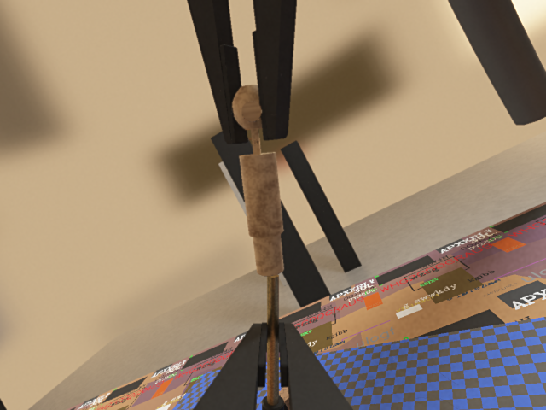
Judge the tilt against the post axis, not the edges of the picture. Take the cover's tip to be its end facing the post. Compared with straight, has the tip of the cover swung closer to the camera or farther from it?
farther
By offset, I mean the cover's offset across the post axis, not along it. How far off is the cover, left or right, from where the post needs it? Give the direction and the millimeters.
1.1 mm left
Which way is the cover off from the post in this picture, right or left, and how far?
Left, 1.1 mm
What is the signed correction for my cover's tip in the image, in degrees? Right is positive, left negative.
-6°
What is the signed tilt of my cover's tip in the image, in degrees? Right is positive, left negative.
6°
